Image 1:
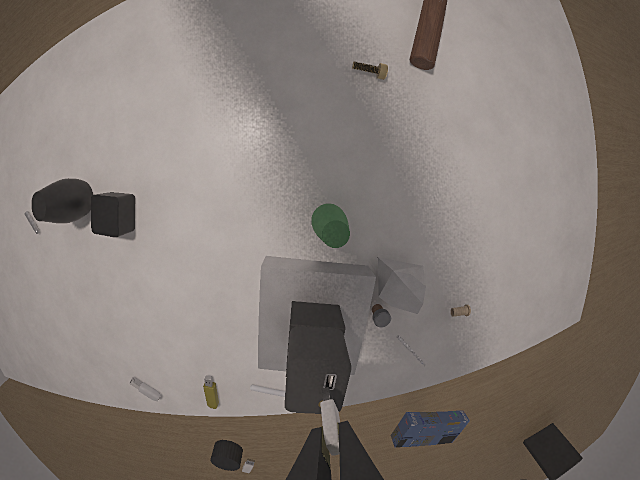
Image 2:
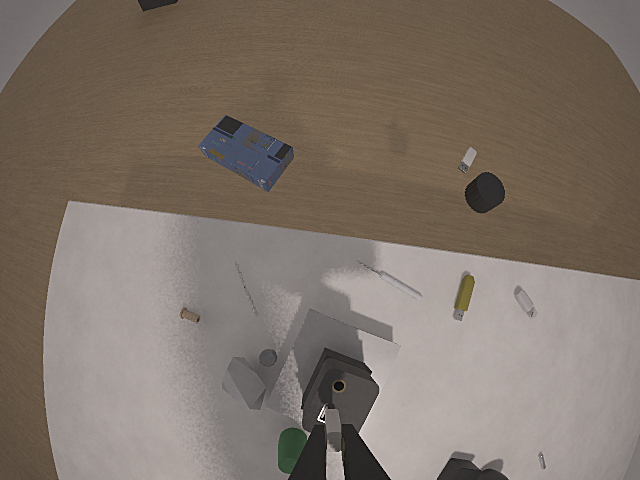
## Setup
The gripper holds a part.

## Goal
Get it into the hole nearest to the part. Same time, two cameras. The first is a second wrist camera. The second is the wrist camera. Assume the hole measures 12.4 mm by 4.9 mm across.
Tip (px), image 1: (327, 393)
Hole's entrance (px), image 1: (329, 382)
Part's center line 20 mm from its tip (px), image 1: (330, 416)
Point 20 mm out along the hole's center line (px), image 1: (332, 404)
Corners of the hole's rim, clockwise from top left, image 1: (327, 375), (335, 375), (332, 388), (324, 388)
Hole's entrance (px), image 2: (325, 413)
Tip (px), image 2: (330, 411)
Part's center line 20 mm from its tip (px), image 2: (332, 423)
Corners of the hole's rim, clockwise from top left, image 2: (326, 404), (332, 406), (325, 421), (318, 419)
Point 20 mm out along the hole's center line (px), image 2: (326, 424)
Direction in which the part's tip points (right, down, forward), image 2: [0.00, 0.24, 0.97]
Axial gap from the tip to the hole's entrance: 6.3 mm
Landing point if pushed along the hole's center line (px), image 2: (330, 408)
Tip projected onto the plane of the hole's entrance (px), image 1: (326, 386)
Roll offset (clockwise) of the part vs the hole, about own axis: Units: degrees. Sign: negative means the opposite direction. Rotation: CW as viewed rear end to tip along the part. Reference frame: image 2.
-23.4
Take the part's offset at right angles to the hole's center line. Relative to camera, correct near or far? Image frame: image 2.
Far
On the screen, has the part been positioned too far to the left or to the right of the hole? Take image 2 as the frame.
It has been positioned too far to the right.
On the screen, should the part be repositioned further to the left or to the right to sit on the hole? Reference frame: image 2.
It should be repositioned further to the left.
